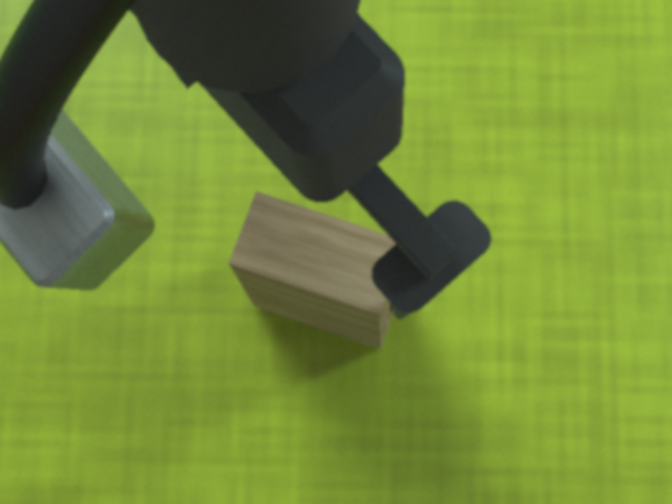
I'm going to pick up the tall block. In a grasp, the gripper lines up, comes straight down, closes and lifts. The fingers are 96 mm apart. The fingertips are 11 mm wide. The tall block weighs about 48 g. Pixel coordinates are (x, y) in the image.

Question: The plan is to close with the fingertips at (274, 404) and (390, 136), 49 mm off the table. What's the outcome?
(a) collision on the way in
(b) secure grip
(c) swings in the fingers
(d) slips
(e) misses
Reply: b
